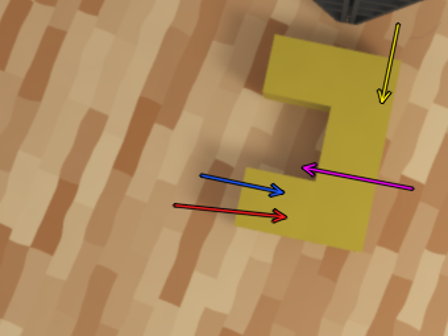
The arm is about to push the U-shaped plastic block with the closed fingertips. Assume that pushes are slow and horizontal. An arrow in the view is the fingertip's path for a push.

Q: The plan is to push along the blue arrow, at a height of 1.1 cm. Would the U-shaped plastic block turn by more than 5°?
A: Yes.
